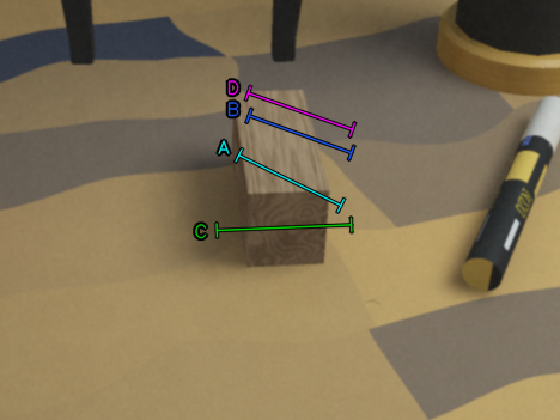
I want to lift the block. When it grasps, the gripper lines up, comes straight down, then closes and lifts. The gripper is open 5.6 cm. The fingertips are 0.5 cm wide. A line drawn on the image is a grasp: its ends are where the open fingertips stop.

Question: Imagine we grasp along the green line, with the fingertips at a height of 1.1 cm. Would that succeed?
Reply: Yes
